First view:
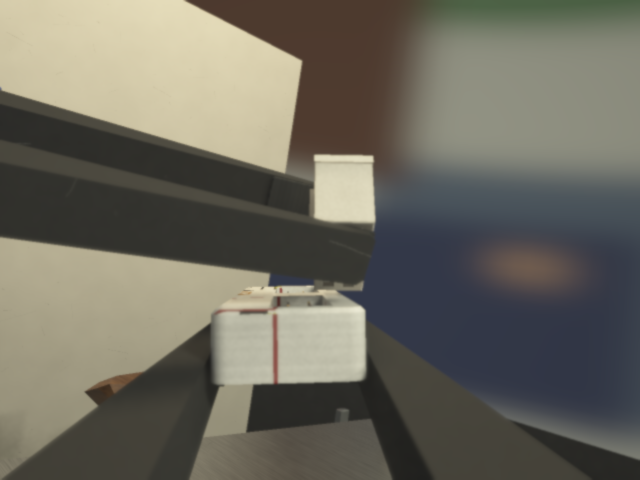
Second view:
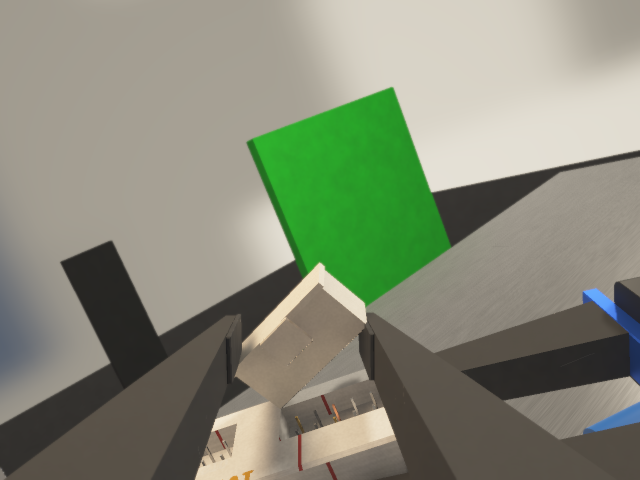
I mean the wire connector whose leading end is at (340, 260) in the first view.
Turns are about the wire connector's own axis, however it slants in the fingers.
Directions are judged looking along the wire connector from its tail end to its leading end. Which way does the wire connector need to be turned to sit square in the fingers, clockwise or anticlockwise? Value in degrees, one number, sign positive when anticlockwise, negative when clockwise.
5
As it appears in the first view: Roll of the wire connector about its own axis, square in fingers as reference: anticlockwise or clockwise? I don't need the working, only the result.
Anticlockwise
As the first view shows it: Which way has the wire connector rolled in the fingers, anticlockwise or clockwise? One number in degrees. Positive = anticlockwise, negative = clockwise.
5
